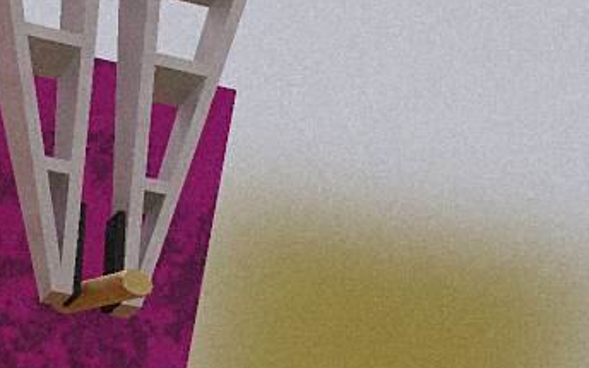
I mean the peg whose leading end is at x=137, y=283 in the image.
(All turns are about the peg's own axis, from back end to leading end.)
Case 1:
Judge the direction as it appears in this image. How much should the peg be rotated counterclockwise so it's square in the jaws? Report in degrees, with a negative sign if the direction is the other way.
12
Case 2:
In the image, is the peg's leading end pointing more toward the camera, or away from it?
Toward
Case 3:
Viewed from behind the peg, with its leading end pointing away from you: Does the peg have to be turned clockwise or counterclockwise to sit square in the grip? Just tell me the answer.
Clockwise
